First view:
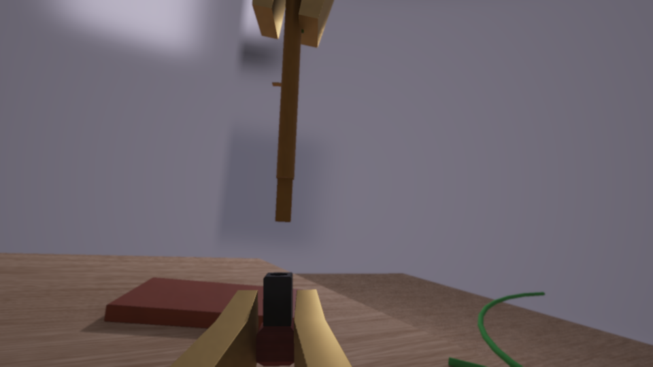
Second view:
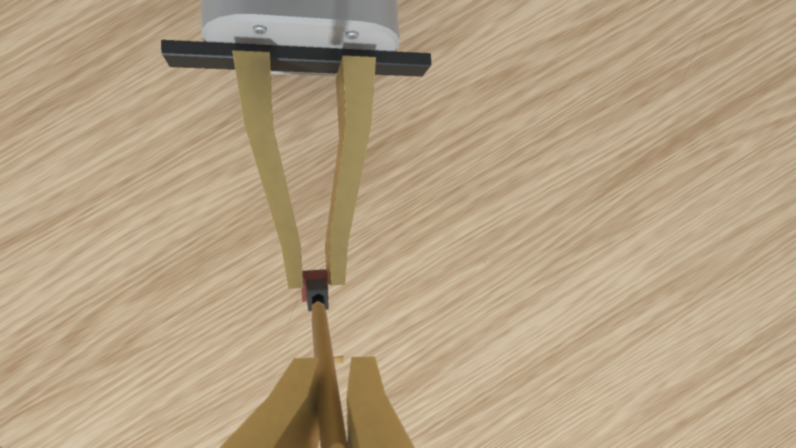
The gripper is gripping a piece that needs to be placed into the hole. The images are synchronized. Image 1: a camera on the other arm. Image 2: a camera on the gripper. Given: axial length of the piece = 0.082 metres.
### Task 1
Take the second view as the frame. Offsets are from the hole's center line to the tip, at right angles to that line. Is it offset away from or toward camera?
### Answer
Toward
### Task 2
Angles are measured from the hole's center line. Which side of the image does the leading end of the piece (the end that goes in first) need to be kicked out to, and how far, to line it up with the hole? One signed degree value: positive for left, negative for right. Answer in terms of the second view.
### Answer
2°
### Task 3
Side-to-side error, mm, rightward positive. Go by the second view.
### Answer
-0.8 mm
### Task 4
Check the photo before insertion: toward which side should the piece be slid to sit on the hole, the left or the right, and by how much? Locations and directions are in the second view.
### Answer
The right, 0.8 mm
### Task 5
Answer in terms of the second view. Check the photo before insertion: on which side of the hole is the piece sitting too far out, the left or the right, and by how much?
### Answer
The left, 0.8 mm
